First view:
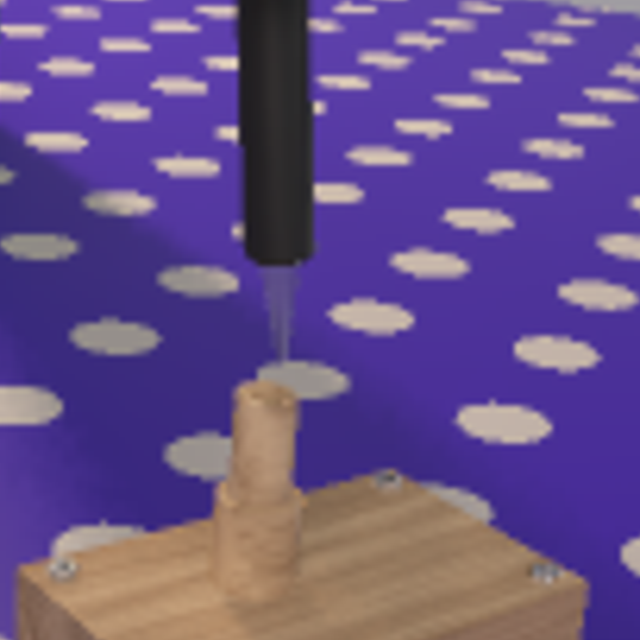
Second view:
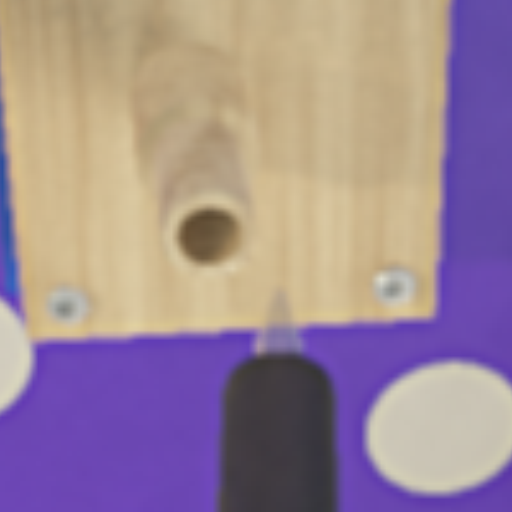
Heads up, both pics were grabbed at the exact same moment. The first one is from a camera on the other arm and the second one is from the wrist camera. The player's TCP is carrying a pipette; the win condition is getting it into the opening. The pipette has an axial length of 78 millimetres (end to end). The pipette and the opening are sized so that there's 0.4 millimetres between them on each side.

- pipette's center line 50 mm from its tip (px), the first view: [273, 39]
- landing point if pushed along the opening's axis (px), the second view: [271, 254]
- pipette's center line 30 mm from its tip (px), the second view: [278, 479]
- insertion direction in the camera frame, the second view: [-0.09, -0.56, 0.82]
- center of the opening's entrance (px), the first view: [267, 392]
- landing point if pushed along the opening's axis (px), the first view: [278, 410]

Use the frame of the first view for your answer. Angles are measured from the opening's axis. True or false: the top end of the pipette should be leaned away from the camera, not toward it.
False

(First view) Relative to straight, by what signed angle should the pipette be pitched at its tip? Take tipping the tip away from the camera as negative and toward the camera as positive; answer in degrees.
-3.0°
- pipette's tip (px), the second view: [279, 292]
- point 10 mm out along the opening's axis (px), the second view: [216, 285]
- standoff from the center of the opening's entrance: 0.0076 m

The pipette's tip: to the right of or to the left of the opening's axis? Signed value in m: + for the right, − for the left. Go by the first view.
+0.0020

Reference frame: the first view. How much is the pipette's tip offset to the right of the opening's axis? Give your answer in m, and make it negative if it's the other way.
+0.0020

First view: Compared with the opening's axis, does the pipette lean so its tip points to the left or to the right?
right

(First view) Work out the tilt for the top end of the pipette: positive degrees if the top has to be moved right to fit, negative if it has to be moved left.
+5.6°

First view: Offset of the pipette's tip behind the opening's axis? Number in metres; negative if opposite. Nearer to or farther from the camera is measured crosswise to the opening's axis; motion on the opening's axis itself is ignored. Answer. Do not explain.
-0.0066

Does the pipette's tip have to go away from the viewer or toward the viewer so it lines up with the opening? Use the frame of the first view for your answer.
away
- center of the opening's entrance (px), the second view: [209, 236]
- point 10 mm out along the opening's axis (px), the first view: [271, 333]
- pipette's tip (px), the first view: [282, 364]

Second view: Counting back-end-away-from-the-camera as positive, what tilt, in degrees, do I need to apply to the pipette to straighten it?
-1.7 degrees

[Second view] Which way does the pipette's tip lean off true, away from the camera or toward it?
Toward
